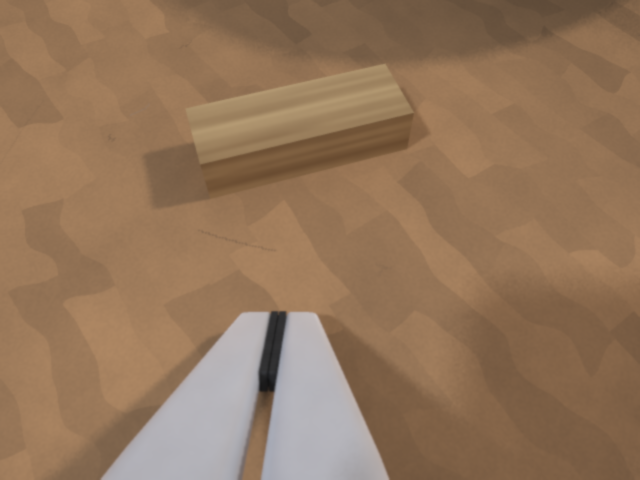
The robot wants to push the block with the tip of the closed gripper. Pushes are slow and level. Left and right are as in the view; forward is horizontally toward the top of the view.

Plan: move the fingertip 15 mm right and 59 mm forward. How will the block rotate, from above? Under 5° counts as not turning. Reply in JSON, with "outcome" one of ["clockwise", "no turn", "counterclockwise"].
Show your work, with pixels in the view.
The push goes from [279, 318] to [342, 126].
In the view, it goes mostly up.
The center of mass is at [300, 129].
The push's line passes right of the center of mass.
Pushing up, right of the center of mass, turns it counterclockwise.
Answer: {"outcome": "counterclockwise"}
